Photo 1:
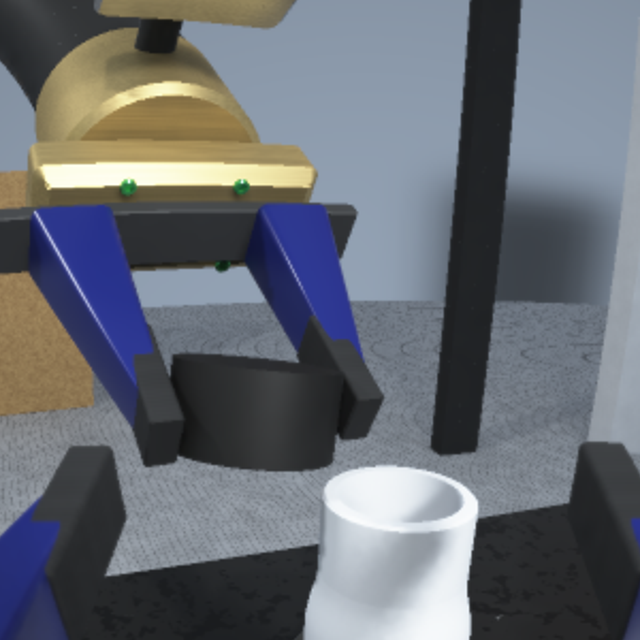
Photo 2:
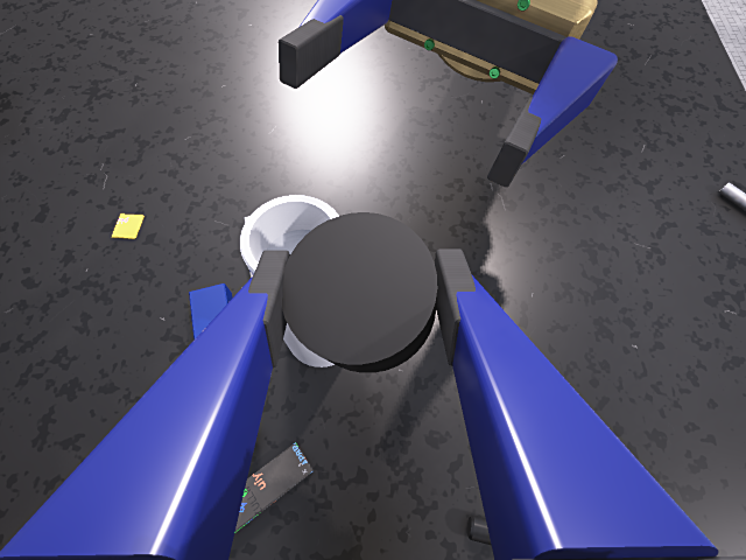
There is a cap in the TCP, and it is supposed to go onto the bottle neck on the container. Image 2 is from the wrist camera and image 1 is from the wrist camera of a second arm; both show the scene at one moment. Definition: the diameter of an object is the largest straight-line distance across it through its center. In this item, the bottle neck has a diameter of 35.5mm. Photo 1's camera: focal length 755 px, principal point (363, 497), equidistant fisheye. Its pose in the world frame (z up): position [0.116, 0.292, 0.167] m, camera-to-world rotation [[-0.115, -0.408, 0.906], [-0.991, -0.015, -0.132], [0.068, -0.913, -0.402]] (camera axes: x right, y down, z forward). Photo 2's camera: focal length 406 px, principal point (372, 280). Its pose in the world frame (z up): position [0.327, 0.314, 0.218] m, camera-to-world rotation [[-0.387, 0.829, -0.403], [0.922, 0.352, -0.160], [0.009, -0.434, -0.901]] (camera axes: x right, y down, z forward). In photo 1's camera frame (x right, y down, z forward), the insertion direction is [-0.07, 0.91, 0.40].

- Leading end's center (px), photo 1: (248, 452)
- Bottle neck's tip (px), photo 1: (400, 494)
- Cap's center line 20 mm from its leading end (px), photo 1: (257, 368)
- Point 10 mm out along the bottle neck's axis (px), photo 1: (404, 452)
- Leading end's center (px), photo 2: (369, 305)
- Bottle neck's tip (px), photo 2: (292, 236)
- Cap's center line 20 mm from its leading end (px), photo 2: (357, 285)
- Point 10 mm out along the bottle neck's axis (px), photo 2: (287, 219)
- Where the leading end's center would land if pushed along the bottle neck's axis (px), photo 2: (369, 309)
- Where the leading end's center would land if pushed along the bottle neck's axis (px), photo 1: (248, 467)

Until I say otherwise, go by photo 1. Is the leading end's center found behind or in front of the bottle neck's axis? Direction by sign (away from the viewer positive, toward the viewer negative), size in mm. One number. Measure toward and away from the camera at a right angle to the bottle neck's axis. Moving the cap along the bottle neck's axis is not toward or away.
11.5

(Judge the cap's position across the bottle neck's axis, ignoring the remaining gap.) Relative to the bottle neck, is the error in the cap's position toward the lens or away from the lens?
Away from the lens

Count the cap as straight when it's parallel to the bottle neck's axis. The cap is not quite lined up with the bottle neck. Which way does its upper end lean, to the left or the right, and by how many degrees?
To the right, 4°

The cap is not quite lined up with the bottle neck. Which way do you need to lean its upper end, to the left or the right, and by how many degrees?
To the left, 4°

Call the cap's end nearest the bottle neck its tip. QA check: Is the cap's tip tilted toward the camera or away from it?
The tip is tilted 10° toward the camera.

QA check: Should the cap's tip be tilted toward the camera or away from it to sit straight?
The tip should be tilted 10° away from the camera.
